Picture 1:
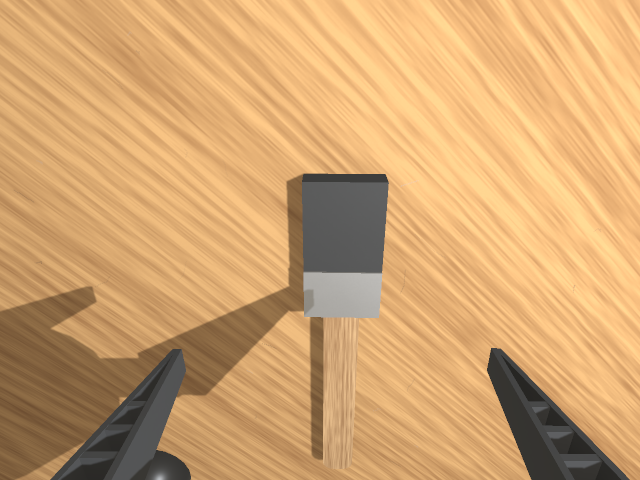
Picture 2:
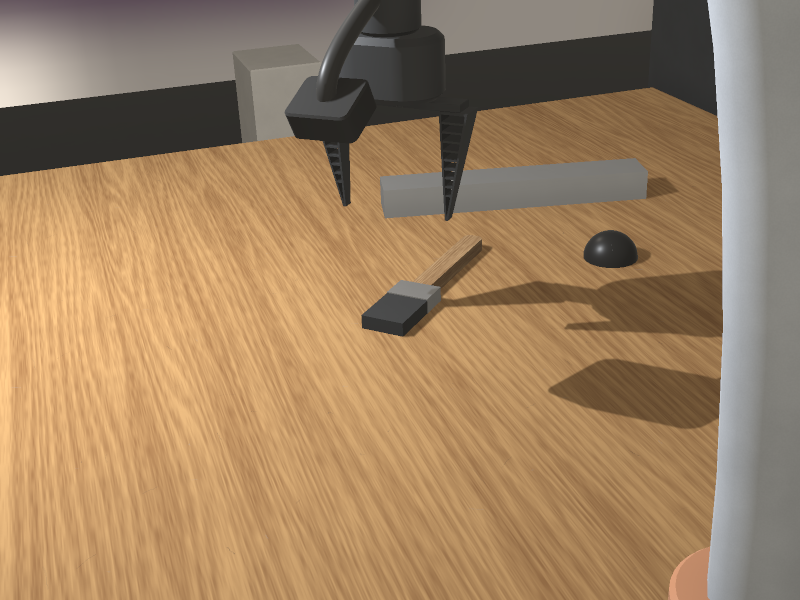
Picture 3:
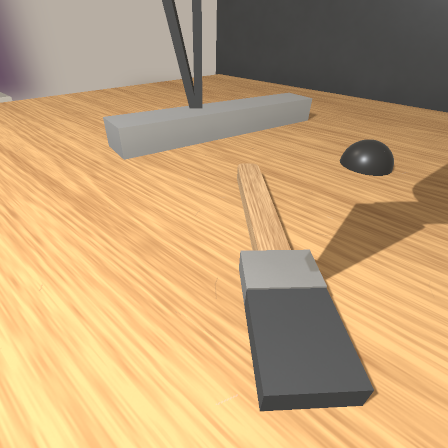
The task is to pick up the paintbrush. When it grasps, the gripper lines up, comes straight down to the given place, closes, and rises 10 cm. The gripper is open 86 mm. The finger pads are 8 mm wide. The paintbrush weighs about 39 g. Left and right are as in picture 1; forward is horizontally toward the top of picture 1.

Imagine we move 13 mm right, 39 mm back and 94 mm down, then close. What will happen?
It's held firmly, and lifts cleanly.
